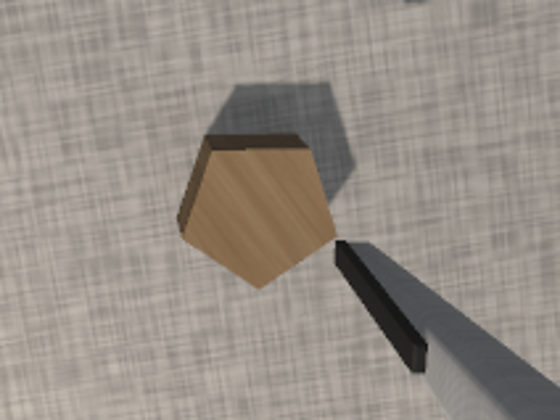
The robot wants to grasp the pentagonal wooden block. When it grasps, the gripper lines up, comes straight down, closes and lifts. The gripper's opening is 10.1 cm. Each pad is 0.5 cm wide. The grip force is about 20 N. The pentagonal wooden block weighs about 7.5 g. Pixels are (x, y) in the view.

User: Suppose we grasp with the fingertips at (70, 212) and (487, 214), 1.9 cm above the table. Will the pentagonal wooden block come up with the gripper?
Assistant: No.
